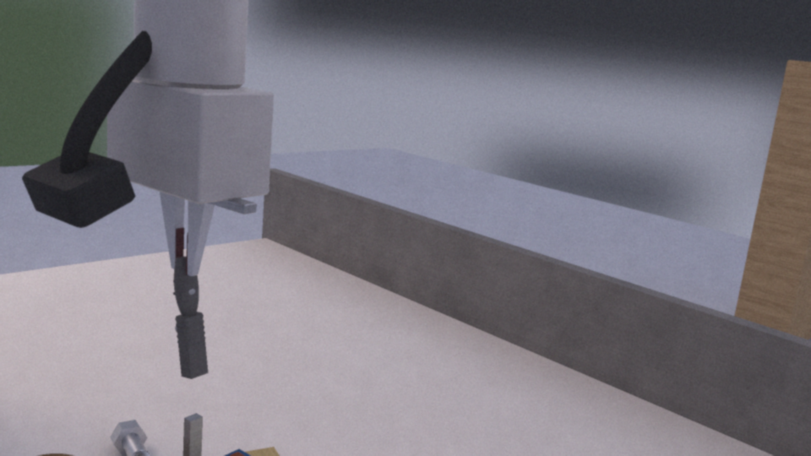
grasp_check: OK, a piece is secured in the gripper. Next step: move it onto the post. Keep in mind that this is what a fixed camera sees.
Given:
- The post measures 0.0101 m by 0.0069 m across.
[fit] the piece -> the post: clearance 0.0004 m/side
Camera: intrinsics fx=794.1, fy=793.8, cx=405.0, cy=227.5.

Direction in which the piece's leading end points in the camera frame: [0.05, 0.99, 0.15]
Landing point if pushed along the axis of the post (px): (193, 417)
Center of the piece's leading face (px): (194, 374)
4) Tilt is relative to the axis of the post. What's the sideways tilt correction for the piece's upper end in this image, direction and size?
Right, 7°
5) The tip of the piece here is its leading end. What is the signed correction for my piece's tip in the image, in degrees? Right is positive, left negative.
-7°
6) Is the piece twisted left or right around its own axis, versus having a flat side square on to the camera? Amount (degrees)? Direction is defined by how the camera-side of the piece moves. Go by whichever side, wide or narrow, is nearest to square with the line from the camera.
Right, 36°
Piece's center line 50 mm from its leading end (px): (187, 301)
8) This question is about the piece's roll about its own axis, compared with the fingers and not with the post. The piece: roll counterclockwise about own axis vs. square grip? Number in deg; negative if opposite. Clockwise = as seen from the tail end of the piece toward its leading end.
0
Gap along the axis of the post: 30.9 mm
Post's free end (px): (193, 417)
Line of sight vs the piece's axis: 72°
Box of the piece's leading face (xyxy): [180, 370, 208, 379]
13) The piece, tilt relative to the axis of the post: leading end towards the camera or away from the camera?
Towards
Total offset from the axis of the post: 0.1 mm
